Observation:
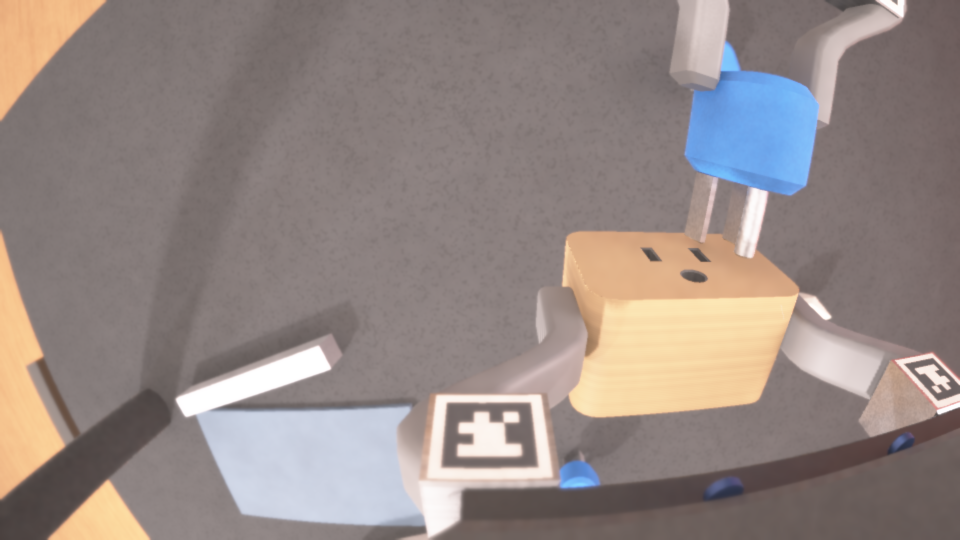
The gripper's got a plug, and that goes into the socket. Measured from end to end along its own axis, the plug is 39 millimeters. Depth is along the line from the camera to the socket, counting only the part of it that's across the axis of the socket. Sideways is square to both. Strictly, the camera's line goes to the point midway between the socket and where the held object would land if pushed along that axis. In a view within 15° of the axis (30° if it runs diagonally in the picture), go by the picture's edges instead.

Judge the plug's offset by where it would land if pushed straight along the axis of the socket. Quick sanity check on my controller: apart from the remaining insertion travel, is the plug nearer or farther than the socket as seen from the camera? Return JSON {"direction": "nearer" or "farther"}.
{"direction": "farther"}
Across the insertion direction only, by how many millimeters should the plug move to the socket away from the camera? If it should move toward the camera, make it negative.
-6.9 mm
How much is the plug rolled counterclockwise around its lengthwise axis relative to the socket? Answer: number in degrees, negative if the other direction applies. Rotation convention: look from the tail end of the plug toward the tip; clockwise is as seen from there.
11.7
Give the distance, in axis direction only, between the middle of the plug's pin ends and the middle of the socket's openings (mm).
3.5
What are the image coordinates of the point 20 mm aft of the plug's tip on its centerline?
[744, 163]
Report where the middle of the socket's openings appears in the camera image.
[683, 263]
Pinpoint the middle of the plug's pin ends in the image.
[726, 248]
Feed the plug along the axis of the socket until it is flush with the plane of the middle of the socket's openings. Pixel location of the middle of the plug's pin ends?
[723, 261]
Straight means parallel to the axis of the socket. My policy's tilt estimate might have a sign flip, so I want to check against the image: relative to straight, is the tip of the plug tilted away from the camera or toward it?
The tip is tilted toward the camera.
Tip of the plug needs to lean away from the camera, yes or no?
Yes
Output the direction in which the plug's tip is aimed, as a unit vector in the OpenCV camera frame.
[-0.11, 0.94, 0.33]
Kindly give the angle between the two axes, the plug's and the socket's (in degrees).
9.1
